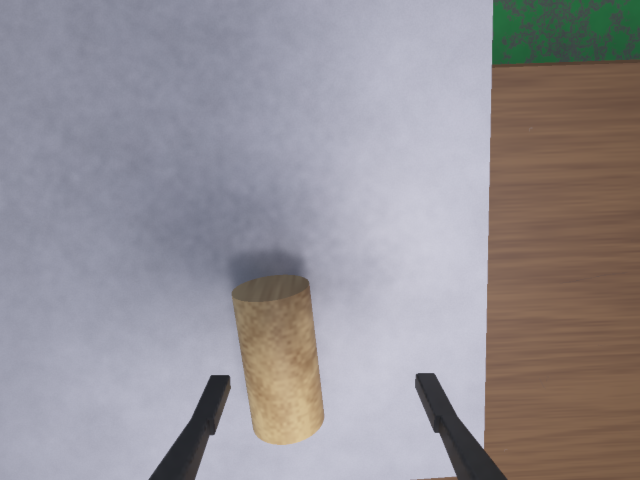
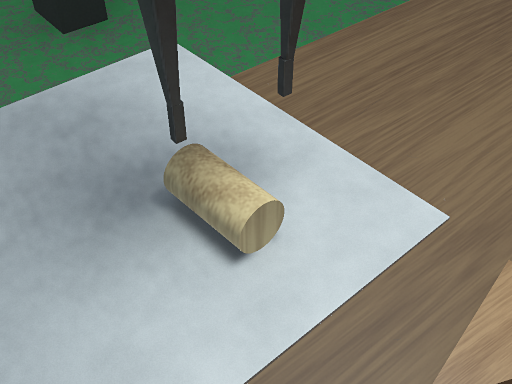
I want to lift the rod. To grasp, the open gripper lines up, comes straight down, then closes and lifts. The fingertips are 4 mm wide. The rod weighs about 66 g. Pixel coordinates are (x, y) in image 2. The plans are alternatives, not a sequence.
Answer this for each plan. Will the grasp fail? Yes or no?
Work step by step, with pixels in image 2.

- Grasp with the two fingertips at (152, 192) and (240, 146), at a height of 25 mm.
Way in: clear.
The fingers overlap it by 16 mm from their tips.
Width at the pads: 39 mm
Once gripped, the pads press on it about 15° from head-on.
Weight: about 66 g
Center of mass: (222, 196), 31 mm horizontally from the middle of where it's gripped
The pads can hold that.
Answer: No

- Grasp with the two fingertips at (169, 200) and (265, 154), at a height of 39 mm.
Way in: clear.
The fingers overlap it by 3 mm from their tips.
They meet a corner or a slope.
That's too steep for friction to hold.
Answer: Yes

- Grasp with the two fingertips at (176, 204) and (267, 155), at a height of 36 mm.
Way in: clear.
The fingers overlap it by 6 mm from their tips.
They meet a corner or a slope.
That's too steep for friction to hold.
Answer: Yes

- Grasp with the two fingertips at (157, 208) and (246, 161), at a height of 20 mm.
Way in: clear.
The fingers overlap it by 22 mm from their tips.
Width at the pads: 41 mm
Once gripped, the pads press on it head-on.
Weight: about 66 g
Center of mass: (222, 196), 20 mm horizontally from the middle of where it's gripped
The pads can hold that.
Answer: No

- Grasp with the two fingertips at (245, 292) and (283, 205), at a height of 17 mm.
Way in: clear.
The fingers overlap it by 22 mm from their tips.
They only catch its edge, so the first finger pushes it aside.
Answer: Yes

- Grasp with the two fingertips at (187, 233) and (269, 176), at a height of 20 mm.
Way in: clear.
The fingers overlap it by 22 mm from their tips.
Width at the pads: 41 mm
Once gripped, the pads press on it head-on.
Weight: about 66 g
Center of mass: (222, 196), 9 mm horizontally from the middle of where it's gripped
The pads can hold that.
Answer: No
